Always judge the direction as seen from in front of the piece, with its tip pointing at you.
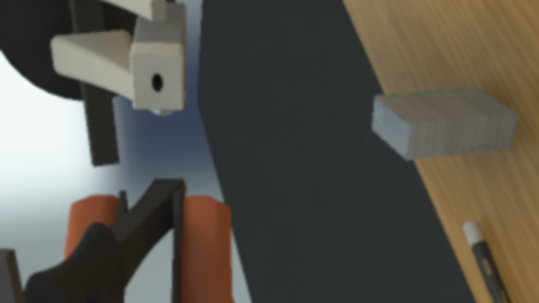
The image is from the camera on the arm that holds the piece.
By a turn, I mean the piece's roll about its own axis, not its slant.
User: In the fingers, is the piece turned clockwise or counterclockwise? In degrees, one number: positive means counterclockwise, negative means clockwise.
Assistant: -4
